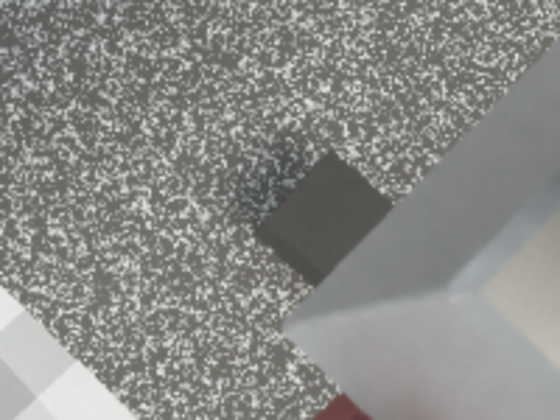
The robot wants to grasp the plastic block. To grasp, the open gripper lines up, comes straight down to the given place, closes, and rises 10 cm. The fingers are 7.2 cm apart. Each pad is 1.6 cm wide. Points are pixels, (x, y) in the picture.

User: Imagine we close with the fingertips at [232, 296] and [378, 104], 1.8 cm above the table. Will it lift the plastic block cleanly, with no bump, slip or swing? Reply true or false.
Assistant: true
